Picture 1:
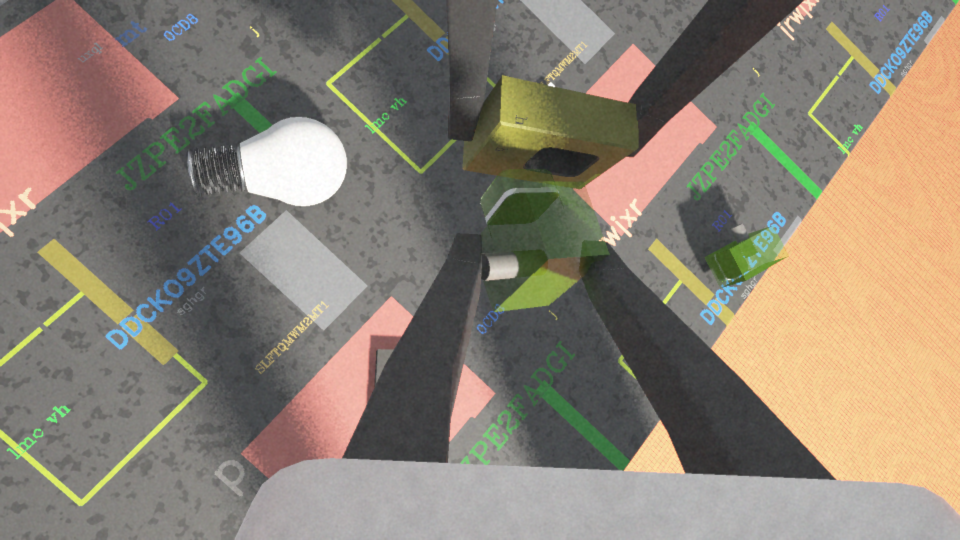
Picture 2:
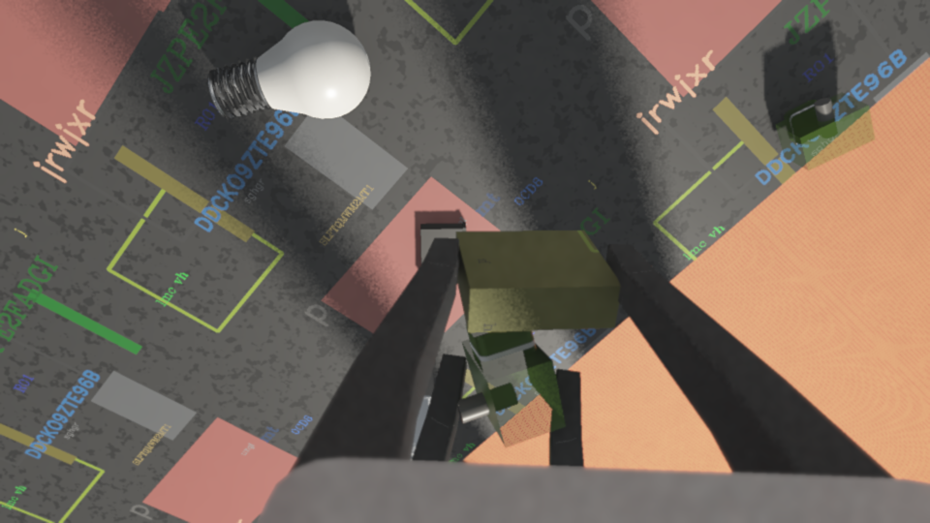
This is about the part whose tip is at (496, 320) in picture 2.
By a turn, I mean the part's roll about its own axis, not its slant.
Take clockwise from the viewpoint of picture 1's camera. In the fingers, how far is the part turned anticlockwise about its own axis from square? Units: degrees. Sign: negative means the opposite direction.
-21.6
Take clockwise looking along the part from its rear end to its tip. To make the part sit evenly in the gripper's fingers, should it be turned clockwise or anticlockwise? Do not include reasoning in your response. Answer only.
anticlockwise
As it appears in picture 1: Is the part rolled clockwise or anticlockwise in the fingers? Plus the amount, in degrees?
clockwise, 21.6 deg
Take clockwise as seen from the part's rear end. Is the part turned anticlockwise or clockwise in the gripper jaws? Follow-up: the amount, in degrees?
clockwise, 21.6 deg
